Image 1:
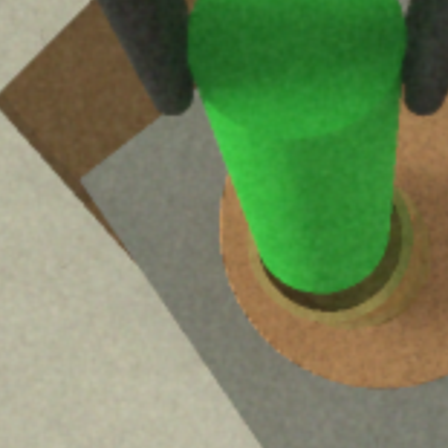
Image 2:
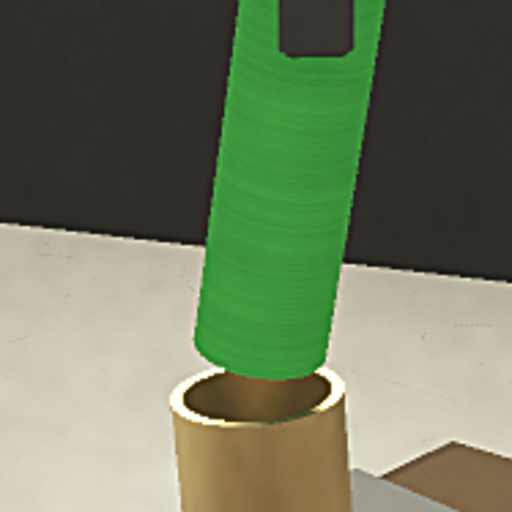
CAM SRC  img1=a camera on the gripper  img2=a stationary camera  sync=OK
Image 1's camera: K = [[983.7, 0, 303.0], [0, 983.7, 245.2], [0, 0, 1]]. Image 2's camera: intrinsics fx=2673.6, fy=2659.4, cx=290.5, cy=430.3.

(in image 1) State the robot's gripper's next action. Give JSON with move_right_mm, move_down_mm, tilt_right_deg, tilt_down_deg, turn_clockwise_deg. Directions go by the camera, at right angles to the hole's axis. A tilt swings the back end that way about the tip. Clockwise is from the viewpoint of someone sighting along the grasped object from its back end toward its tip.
{"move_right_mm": -0.1, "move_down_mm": 1.6, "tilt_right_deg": -7, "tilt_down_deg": 12, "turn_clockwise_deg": 0}
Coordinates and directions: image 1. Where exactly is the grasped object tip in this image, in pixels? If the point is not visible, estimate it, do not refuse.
[321, 227]
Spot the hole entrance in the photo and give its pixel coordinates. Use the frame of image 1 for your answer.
[328, 238]
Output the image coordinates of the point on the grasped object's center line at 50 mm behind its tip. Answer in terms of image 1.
[310, 147]
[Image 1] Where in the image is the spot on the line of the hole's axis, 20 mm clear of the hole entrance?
[315, 231]
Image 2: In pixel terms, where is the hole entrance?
[257, 392]
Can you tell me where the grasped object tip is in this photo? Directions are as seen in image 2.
[260, 347]
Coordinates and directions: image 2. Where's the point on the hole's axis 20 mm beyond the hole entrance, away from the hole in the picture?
[250, 313]
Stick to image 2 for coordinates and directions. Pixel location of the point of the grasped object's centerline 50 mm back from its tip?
[289, 152]
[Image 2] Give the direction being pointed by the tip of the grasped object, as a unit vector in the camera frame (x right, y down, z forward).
[-0.14, 0.87, 0.48]
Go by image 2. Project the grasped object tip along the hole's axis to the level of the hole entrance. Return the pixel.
[263, 392]
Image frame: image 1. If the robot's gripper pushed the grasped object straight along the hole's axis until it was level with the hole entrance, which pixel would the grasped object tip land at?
[329, 231]
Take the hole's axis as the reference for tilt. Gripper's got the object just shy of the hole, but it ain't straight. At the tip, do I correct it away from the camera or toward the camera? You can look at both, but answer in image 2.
Toward
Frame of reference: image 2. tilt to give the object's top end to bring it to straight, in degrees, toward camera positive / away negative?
-7°
